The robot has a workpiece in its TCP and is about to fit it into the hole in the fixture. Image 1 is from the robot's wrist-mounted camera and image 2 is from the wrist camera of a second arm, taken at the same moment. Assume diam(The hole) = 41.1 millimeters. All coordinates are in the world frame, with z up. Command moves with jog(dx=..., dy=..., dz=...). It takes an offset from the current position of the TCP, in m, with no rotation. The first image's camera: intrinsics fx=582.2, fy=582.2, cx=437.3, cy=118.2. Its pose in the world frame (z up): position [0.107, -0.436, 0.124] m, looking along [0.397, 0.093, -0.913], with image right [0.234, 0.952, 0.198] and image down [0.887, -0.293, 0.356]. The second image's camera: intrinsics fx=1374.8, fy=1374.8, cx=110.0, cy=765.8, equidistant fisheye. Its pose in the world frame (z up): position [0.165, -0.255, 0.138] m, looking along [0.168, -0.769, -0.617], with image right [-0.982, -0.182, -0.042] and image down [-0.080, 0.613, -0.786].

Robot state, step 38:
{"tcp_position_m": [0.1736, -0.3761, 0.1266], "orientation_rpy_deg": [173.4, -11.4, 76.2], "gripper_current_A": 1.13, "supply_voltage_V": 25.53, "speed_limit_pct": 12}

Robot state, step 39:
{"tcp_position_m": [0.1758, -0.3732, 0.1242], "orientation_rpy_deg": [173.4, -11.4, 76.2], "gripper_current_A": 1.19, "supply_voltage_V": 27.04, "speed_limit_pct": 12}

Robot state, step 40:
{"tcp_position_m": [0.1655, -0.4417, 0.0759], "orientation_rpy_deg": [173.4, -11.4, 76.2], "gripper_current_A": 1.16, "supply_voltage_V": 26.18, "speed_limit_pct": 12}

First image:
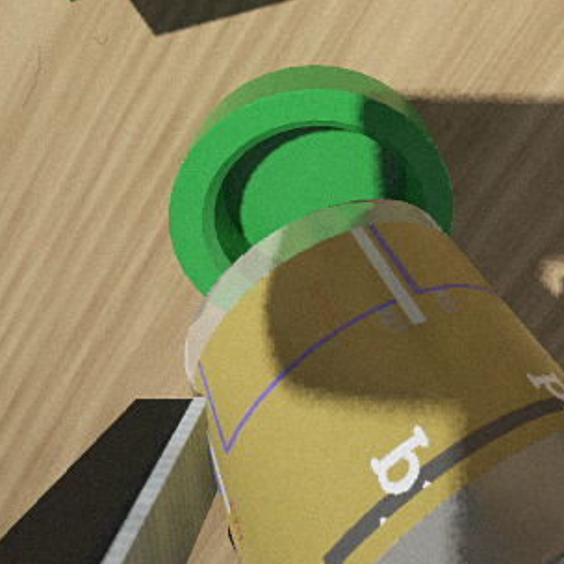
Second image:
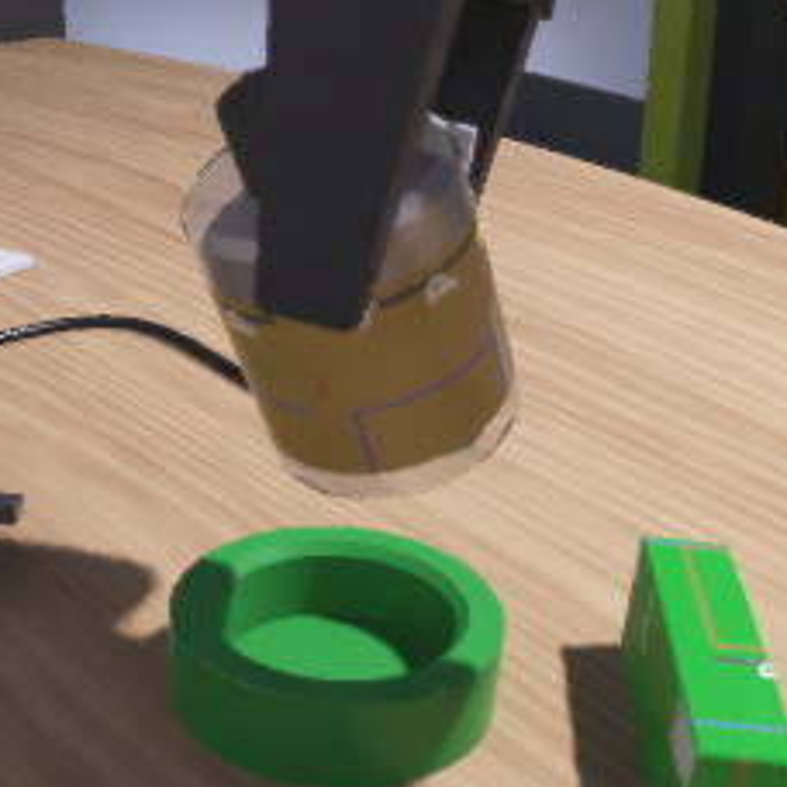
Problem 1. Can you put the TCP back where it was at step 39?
jog(dx=0.0103, dy=0.0685, dz=0.0483)
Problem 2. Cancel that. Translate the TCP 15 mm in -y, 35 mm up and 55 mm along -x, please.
jog(dx=-0.0550, dy=-0.0150, dz=0.0350)
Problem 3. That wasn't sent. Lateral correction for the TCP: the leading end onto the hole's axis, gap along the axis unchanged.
jog(dx=0.0078, dy=-0.0031, dz=0.0000)
